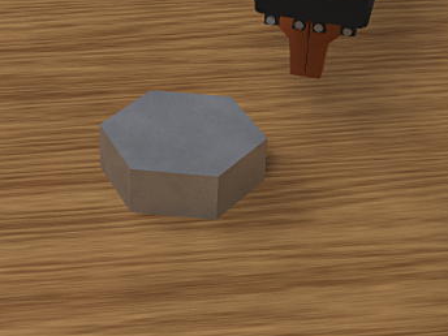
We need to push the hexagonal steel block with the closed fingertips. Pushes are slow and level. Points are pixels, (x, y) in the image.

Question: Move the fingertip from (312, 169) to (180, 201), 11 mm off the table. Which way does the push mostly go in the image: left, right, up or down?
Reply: left

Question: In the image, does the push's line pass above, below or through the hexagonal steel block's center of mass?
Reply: Below it

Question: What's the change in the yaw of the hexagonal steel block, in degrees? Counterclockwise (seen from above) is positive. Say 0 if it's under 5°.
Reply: -24
